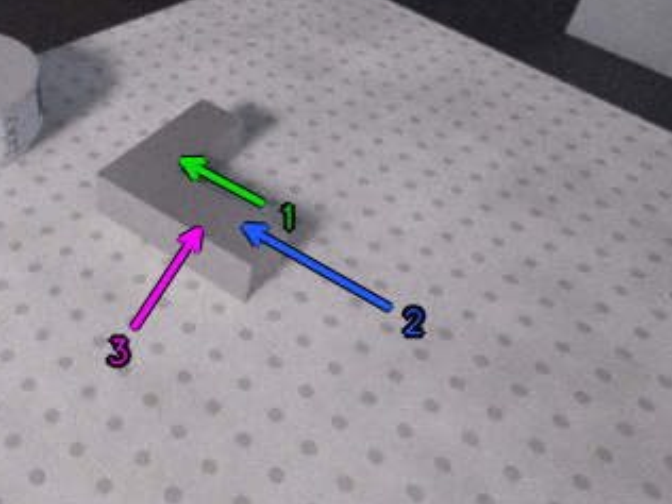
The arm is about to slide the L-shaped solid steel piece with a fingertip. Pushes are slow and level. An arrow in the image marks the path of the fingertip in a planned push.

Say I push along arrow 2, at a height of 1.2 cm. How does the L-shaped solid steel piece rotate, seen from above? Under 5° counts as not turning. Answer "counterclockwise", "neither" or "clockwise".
neither

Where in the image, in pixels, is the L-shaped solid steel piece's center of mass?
[187, 191]

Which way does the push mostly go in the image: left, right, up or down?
left

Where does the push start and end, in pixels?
From [388, 307] to [246, 226]
